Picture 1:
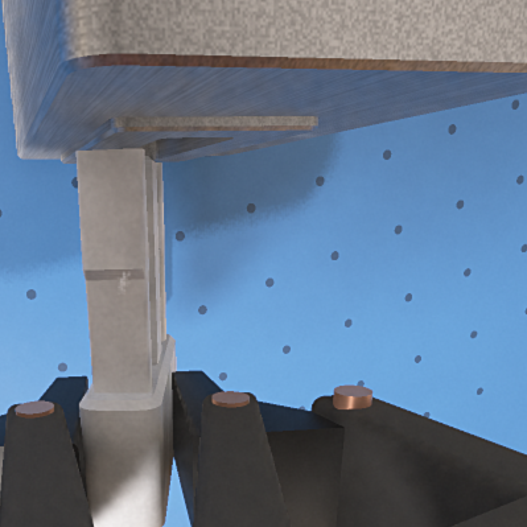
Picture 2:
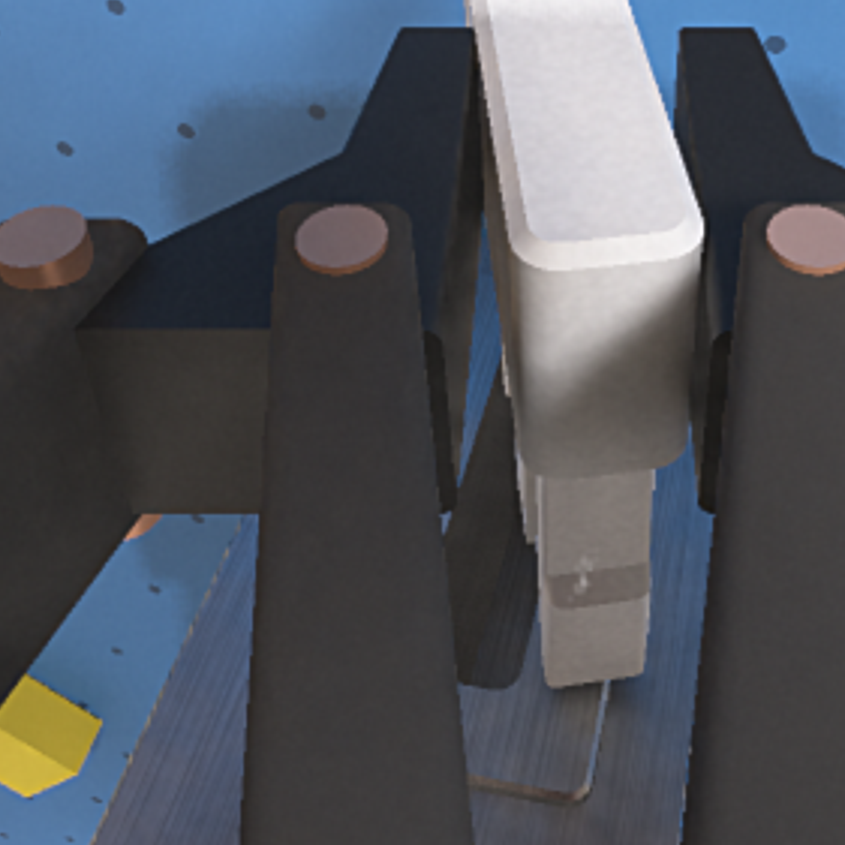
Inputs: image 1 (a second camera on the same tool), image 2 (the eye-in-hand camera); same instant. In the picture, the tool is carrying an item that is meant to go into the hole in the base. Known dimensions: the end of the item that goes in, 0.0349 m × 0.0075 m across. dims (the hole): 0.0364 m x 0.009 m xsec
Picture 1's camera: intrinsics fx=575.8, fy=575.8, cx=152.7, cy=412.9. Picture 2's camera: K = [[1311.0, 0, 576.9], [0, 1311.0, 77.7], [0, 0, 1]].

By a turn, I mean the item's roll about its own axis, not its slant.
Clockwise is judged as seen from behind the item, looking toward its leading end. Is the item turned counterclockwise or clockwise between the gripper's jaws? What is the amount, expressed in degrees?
Counterclockwise, 9°
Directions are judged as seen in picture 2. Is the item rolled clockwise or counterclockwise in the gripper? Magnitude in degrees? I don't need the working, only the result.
Counterclockwise, 9°
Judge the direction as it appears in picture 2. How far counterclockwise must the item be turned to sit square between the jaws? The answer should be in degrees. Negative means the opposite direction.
-9
